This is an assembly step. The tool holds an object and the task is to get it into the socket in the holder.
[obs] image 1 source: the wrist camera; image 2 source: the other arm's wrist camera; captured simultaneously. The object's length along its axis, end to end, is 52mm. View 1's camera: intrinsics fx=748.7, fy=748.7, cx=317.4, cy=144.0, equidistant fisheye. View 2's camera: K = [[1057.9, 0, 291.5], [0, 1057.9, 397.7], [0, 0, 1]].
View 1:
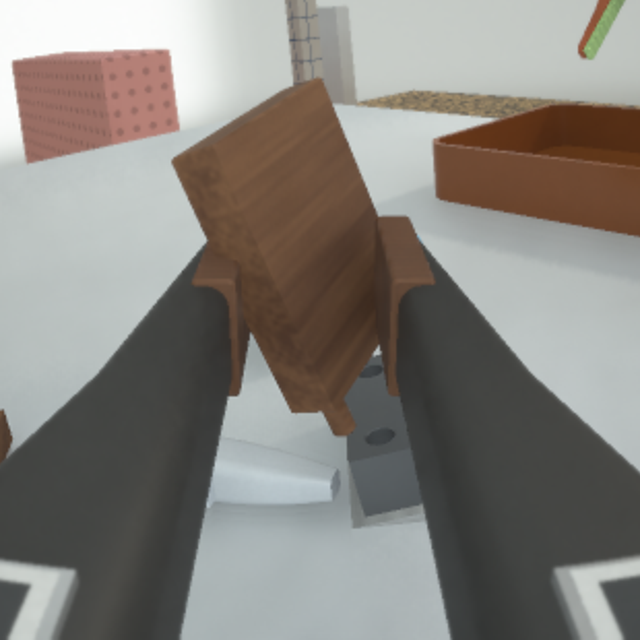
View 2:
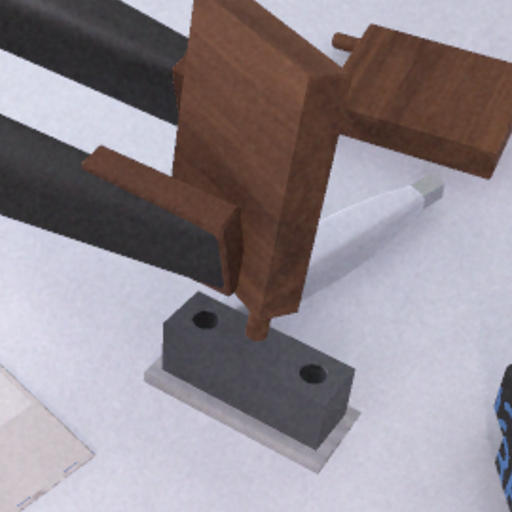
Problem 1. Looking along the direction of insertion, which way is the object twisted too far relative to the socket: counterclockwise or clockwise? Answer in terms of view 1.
clockwise

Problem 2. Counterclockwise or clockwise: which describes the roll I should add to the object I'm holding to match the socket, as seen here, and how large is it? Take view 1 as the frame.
Counterclockwise, 28°.

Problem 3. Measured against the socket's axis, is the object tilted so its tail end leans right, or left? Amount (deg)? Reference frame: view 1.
8° left

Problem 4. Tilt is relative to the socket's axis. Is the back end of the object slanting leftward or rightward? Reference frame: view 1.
It slants leftward.

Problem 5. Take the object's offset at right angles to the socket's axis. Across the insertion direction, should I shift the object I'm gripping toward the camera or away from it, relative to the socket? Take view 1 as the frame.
I should shift it away from the camera.

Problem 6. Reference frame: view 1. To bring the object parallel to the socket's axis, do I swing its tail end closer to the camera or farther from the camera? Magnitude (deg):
1° closer

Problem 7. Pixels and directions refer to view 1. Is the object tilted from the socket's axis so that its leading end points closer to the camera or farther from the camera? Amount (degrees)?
1° closer

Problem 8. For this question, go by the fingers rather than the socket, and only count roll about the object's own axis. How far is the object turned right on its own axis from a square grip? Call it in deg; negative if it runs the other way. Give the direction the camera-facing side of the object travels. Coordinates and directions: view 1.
-28
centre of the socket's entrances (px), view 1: [375, 400]
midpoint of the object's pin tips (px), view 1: [373, 387]
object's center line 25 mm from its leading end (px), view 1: [318, 264]
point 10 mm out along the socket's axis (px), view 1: [363, 355]
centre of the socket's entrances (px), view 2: [258, 345]
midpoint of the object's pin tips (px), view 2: [222, 299]
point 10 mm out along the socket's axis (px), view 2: [263, 306]
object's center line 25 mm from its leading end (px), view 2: [243, 180]
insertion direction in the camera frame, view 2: [-0.11, 0.68, 0.72]
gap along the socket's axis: 0.8 cm
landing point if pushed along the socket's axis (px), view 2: [220, 329]
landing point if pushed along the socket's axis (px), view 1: [382, 423]
